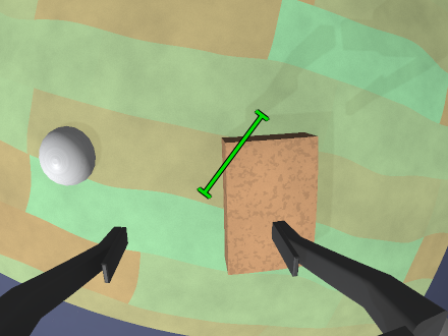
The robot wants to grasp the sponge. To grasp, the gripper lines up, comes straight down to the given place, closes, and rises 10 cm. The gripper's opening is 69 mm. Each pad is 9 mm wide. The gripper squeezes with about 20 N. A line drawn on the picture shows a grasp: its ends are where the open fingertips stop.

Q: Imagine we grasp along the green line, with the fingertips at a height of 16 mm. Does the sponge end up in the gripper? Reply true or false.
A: false
